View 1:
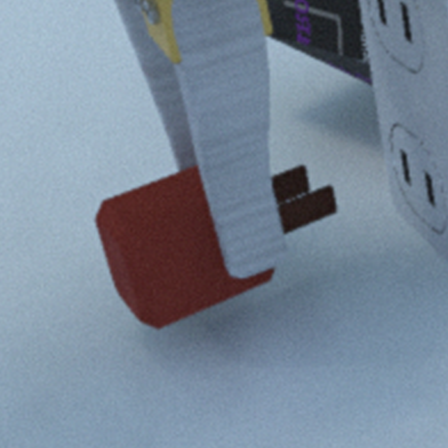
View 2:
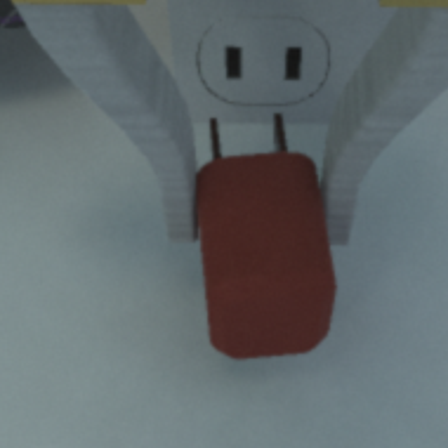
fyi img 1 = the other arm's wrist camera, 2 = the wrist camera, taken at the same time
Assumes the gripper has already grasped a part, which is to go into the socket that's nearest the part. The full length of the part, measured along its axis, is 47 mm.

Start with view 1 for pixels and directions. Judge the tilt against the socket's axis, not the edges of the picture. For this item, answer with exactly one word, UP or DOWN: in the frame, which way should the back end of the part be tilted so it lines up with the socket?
UP
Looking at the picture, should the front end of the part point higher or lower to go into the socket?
lower
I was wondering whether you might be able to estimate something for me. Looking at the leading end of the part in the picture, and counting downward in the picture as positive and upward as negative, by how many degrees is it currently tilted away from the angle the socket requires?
-3°
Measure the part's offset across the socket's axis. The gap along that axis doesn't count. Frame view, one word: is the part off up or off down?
up
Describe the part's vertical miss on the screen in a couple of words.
Too far up
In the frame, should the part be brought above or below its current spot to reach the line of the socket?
Below
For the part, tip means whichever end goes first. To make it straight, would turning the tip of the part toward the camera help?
Yes
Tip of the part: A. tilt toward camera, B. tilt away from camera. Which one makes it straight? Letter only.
A
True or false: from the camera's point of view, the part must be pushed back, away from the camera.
False
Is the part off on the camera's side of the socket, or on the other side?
the other side
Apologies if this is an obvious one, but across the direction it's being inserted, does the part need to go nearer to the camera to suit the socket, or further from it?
nearer
